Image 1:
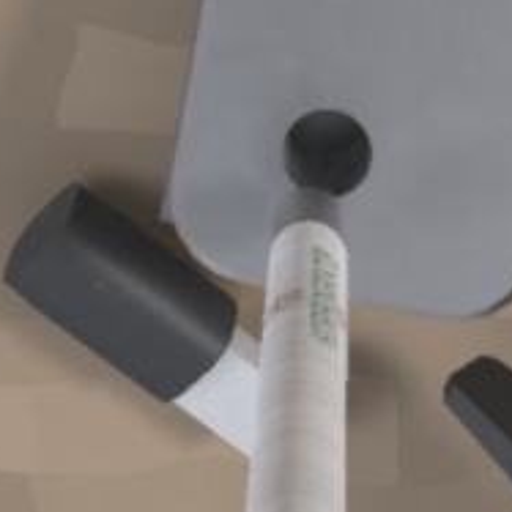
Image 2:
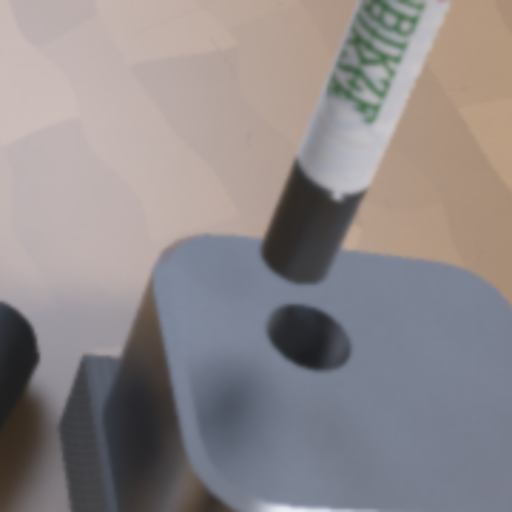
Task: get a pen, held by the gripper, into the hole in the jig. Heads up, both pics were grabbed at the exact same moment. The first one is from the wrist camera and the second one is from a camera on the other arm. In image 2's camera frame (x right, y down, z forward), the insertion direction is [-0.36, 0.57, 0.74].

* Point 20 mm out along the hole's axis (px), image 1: (324, 196)
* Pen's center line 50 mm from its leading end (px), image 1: (302, 366)
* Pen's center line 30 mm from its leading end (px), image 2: (385, 45)
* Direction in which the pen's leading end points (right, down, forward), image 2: [-0.34, 0.56, 0.75]
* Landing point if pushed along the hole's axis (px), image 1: (311, 197)

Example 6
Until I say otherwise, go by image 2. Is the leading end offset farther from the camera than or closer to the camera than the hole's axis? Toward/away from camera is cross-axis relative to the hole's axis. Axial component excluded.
Closer

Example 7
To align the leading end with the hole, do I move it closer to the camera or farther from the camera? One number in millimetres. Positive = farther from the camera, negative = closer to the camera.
1.9
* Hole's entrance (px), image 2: (309, 337)
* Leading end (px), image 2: (293, 264)
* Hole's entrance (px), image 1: (327, 154)

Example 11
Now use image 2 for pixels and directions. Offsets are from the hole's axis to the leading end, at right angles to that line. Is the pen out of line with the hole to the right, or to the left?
left
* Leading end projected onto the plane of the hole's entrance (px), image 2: (264, 327)
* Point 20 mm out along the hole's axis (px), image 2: (370, 210)

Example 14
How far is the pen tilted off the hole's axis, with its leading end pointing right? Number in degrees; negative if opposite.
1
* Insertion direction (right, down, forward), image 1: [-0.01, -0.40, 0.92]
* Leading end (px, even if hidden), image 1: (310, 220)

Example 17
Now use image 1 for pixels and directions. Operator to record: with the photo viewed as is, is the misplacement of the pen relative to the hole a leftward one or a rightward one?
Leftward
